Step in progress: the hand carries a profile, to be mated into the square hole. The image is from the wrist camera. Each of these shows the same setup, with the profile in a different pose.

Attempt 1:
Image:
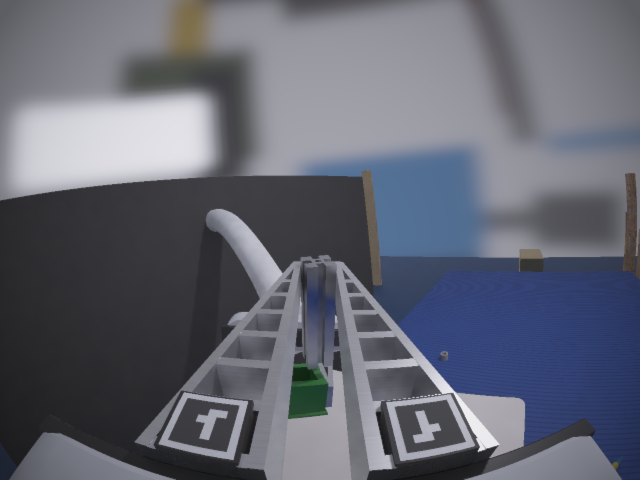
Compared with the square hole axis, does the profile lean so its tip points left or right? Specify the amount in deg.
right, 4.2°

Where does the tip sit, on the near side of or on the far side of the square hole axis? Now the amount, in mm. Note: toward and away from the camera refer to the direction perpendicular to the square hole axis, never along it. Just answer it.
far side, 4.0 mm

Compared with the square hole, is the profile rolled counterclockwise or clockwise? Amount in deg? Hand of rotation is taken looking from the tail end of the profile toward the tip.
clockwise, 1.4°

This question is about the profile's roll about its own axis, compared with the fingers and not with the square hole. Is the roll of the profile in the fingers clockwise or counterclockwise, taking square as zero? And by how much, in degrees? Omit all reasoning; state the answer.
counterclockwise, 15.0°

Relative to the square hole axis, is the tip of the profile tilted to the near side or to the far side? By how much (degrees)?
far side, 12.6°
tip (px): [317, 359]
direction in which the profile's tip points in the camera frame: [-0.01, 0.96, 0.28]

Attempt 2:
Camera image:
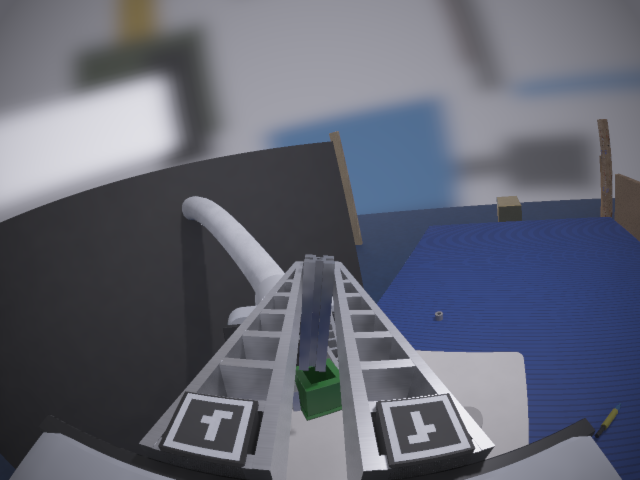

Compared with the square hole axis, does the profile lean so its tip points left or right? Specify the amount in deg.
left, 5.6°

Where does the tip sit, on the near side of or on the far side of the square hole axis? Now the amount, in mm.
near side, 1.5 mm

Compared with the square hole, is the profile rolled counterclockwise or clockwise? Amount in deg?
clockwise, 22.7°

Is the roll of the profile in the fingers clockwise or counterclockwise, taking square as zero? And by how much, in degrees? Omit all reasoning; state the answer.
clockwise, 0.1°

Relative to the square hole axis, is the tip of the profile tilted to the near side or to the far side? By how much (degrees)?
far side, 0.5°
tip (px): [312, 363]
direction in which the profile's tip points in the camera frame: [-0.07, 0.98, 0.19]

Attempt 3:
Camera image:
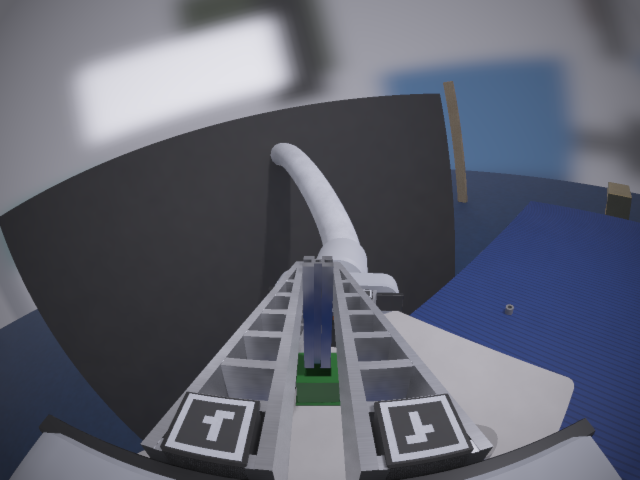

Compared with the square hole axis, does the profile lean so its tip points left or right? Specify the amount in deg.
left, 1.0°

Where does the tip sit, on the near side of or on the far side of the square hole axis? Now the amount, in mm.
far side, 0.2 mm

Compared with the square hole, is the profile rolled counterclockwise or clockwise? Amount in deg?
0.0°

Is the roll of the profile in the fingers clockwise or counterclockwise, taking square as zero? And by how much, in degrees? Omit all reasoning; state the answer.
0.0°

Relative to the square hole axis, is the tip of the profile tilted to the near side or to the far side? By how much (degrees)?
near side, 6.2°
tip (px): [317, 359]
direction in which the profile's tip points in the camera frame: [-0.01, 0.96, 0.28]

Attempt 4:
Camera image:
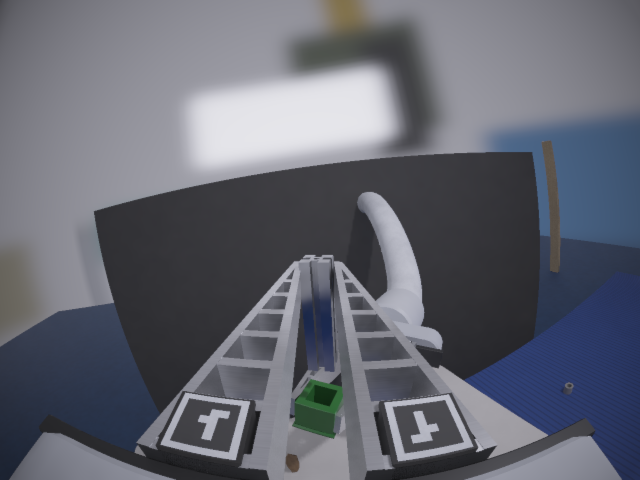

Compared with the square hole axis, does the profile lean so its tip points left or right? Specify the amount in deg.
right, 5.5°

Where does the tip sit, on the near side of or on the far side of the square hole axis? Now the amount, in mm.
far side, 0.2 mm

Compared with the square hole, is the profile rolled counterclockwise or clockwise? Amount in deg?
counterclockwise, 10.0°

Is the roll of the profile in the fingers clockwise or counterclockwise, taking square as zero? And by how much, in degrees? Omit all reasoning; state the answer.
clockwise, 10.9°

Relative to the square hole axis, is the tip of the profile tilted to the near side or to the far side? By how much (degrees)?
near side, 1.8°
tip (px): [323, 363]
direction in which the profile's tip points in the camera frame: [0.06, 0.98, 0.18]

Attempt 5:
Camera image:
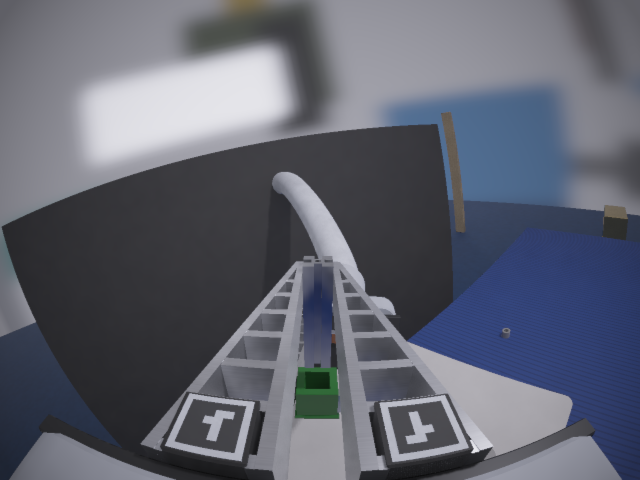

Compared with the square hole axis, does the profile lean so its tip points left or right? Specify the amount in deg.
0.0°

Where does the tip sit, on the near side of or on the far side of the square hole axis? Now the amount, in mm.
0.0 mm

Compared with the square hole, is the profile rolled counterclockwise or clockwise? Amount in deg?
0.0°

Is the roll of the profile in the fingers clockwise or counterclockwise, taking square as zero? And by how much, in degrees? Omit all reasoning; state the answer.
0.0°

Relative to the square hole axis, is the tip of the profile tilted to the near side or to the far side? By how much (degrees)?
0.0°
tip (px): [317, 359]
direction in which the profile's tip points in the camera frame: [-0.01, 0.96, 0.28]
